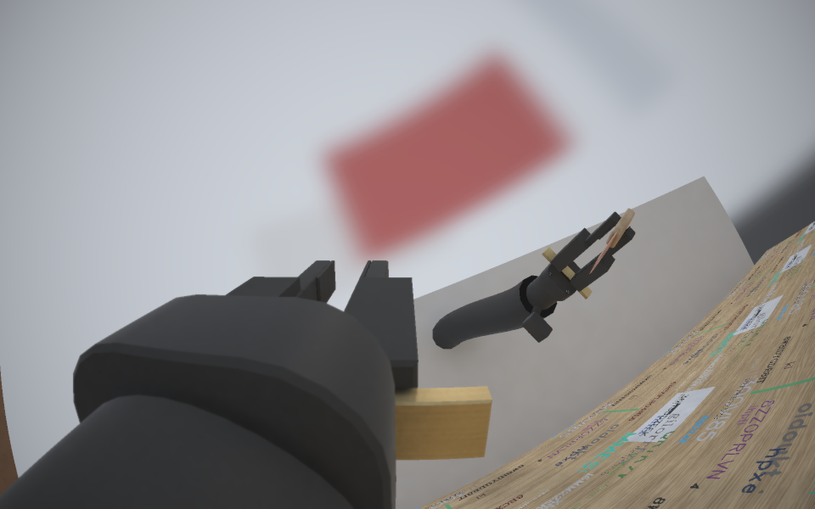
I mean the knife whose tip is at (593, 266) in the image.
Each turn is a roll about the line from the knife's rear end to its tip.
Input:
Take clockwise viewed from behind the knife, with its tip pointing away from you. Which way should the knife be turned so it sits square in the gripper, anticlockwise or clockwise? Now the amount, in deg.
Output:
17 degrees anticlockwise
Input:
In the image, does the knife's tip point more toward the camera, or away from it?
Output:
Toward
